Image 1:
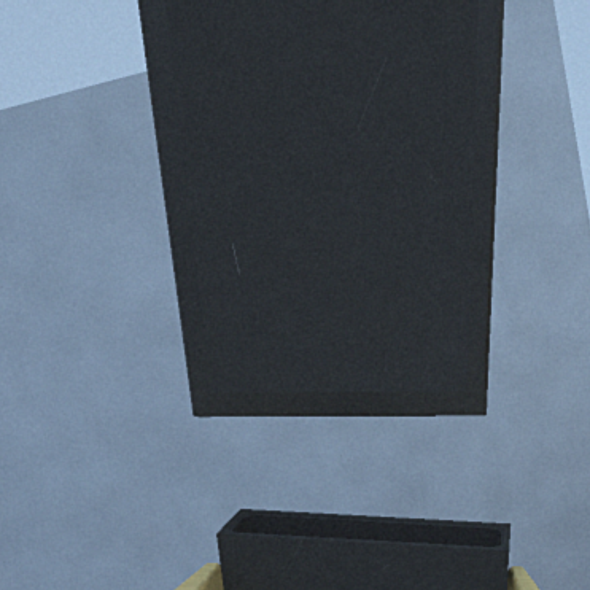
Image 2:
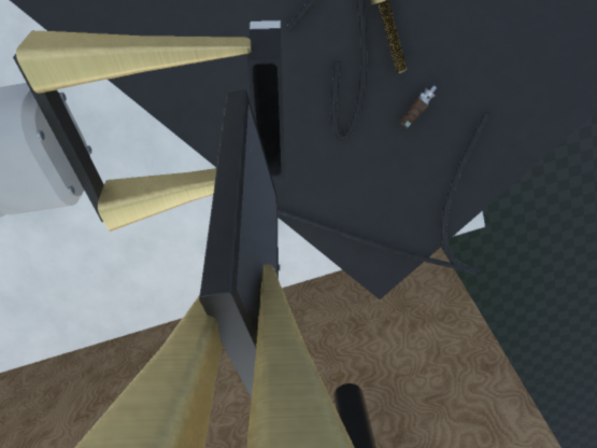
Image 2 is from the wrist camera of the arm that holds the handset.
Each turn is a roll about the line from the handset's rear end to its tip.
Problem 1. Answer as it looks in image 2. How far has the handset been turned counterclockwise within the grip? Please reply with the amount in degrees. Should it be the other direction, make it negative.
+11
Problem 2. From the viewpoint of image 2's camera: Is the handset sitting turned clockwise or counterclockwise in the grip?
Counterclockwise
